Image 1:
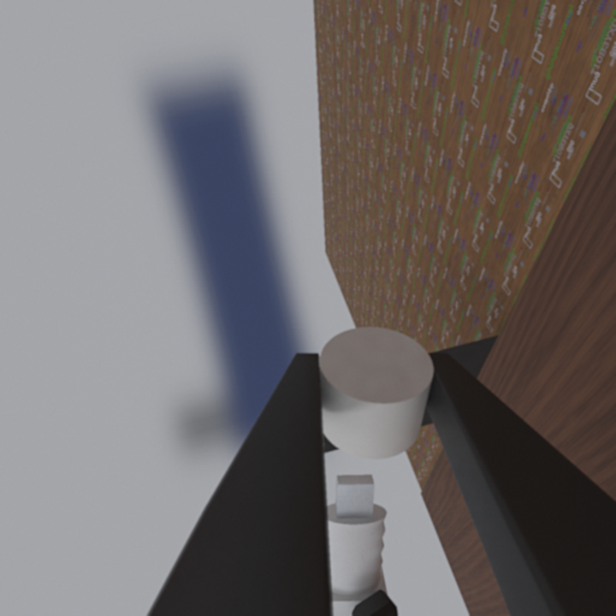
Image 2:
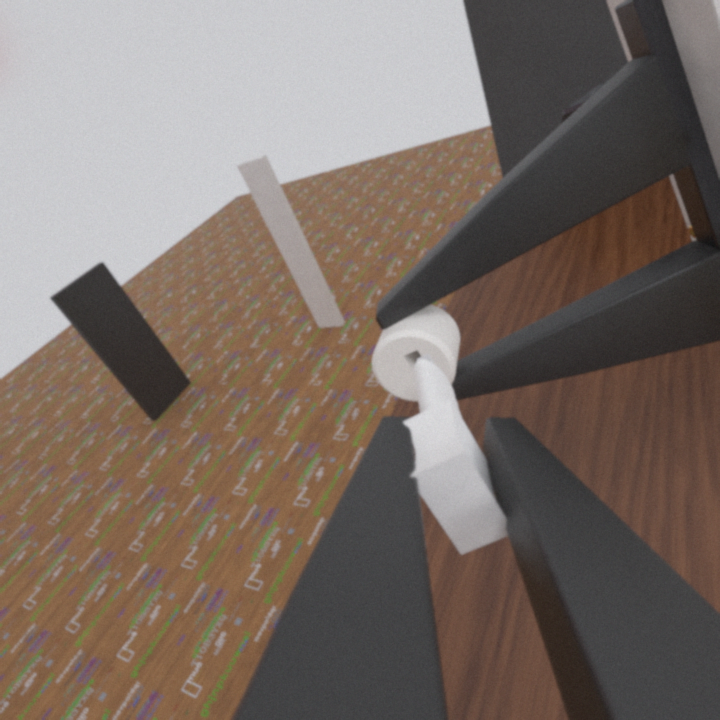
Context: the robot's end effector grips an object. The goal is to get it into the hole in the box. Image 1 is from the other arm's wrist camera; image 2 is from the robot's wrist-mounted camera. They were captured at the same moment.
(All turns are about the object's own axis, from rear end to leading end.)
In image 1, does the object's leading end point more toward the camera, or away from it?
toward

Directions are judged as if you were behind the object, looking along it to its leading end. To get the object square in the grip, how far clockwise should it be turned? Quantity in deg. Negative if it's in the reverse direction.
31

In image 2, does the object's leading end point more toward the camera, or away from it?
away
